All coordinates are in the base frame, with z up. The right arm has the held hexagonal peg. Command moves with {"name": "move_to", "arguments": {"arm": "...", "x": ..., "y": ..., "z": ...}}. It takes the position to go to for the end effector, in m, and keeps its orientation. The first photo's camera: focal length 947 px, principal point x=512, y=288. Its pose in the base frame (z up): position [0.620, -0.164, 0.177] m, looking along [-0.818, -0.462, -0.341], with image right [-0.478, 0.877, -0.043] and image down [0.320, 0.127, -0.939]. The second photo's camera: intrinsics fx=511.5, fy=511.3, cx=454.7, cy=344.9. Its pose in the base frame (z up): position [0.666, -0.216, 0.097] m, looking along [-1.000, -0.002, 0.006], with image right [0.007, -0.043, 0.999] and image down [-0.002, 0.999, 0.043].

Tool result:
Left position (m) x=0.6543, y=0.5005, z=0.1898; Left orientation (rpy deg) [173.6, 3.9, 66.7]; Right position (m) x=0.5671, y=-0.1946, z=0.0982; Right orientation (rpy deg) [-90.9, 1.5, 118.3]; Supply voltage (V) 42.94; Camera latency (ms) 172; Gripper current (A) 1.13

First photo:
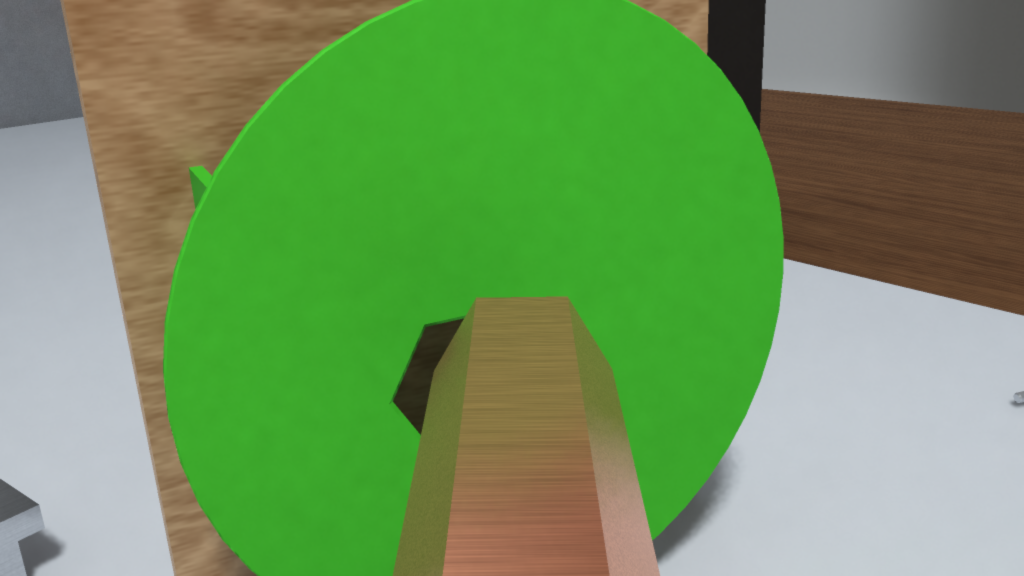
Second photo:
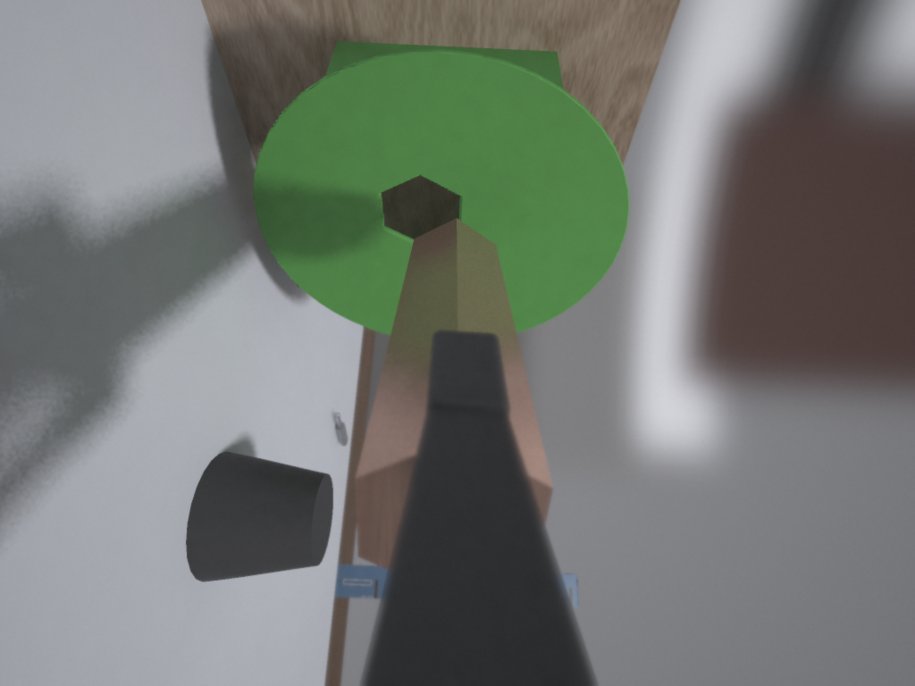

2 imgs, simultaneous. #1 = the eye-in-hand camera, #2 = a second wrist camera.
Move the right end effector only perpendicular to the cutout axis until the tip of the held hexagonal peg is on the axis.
{"name": "move_to", "arguments": {"arm": "right", "x": 0.5672, "y": -0.1947, "z": 0.0836}}
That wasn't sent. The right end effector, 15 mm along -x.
{"name": "move_to", "arguments": {"arm": "right", "x": 0.5521, "y": -0.1946, "z": 0.0982}}
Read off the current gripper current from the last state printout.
1.13 A
